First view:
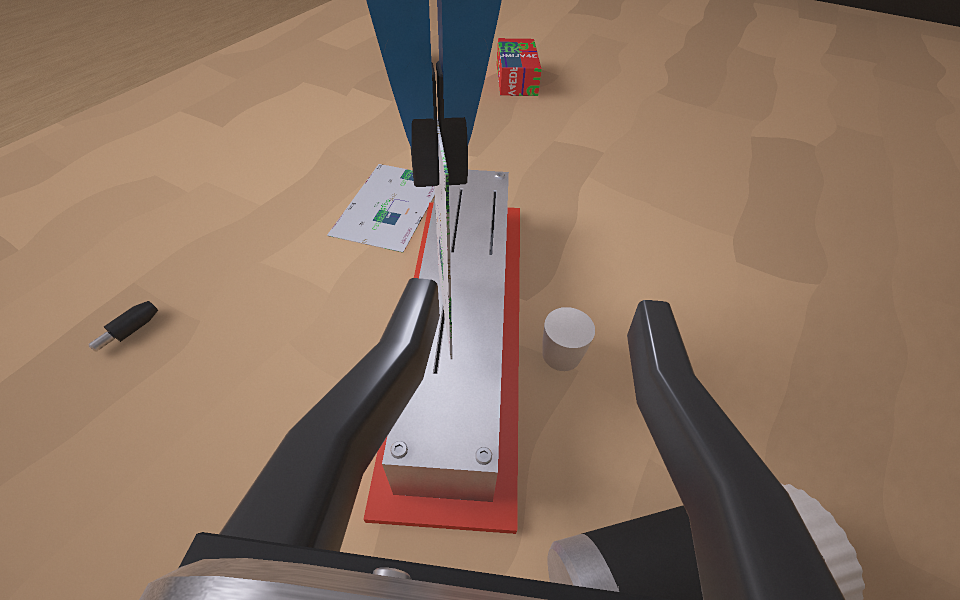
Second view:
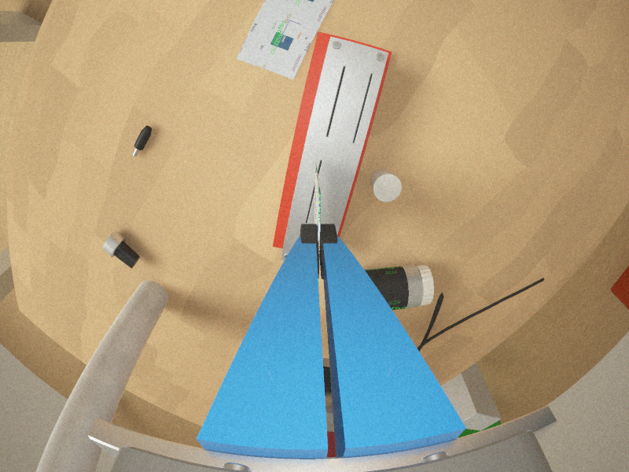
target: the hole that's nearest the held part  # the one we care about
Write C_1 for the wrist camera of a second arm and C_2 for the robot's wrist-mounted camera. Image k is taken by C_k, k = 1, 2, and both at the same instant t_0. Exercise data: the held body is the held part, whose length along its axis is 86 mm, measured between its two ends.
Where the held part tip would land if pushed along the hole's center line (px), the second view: [315, 193]

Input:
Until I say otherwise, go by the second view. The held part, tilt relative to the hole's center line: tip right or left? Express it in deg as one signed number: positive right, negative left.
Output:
-1

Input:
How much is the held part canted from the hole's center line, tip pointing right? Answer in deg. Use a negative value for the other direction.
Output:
-1
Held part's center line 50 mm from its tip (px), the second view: [316, 221]
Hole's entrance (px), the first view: [442, 321]
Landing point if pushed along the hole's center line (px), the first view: [445, 322]
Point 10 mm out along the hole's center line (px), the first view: [441, 308]

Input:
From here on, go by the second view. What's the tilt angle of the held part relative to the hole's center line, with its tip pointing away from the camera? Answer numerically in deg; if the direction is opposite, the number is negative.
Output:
4

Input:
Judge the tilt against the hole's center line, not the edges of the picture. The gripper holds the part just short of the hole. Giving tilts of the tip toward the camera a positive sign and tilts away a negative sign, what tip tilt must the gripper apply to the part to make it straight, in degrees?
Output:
+4°
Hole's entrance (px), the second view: [313, 193]
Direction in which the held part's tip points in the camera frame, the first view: [-0.03, 0.69, 0.73]

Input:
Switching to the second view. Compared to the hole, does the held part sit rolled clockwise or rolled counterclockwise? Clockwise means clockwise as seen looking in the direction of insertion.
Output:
Counterclockwise

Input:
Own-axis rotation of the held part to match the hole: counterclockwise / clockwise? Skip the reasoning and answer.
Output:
Clockwise
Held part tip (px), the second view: [315, 197]
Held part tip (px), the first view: [444, 311]
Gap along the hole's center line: 8 mm
